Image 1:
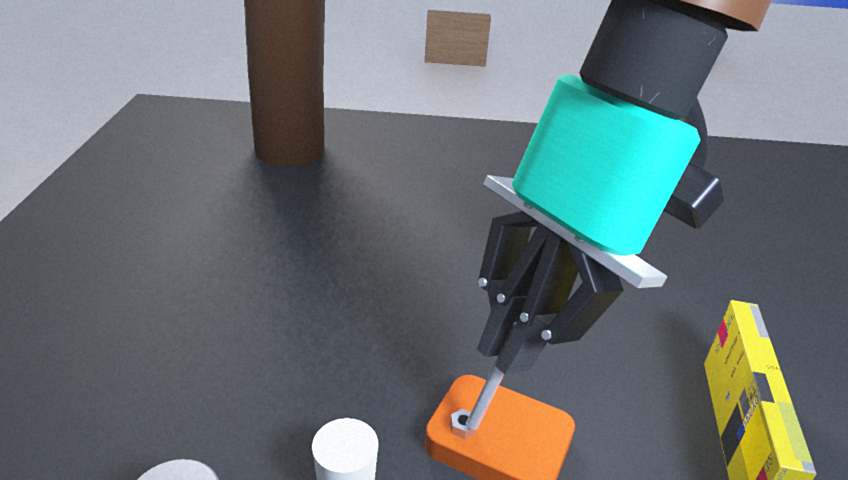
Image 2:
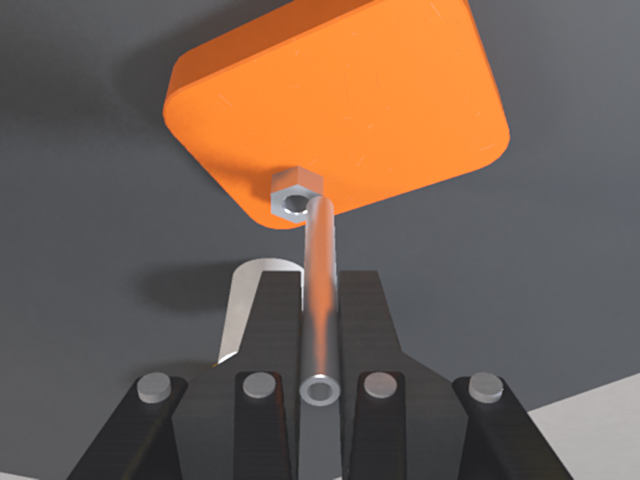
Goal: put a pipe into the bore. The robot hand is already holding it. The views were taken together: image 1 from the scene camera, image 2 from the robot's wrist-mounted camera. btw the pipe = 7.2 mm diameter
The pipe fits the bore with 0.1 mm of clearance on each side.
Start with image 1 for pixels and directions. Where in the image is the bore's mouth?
(464, 419)

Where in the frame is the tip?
(472, 425)

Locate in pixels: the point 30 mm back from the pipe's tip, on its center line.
(492, 382)

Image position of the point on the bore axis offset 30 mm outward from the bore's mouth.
(469, 382)

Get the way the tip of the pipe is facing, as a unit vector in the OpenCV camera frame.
[-0.35, 0.87, 0.35]

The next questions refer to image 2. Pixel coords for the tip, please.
(319, 208)

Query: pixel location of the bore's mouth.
(296, 204)

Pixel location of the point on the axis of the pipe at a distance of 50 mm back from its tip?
(319, 327)

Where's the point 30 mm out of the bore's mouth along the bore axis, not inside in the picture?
(292, 299)

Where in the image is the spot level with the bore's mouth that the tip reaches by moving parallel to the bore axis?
(320, 203)

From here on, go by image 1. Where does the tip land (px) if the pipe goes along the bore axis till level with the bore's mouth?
(471, 426)

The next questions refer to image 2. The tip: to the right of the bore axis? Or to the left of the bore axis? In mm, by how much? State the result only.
right, 6.2 mm

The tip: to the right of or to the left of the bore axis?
right

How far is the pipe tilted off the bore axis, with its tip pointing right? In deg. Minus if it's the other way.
0

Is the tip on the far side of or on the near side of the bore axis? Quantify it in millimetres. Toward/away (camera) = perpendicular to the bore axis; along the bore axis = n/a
near side, 0.6 mm

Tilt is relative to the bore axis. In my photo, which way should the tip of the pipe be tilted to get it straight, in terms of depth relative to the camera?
Toward the camera

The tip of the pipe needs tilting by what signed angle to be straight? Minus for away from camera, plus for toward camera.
+21°
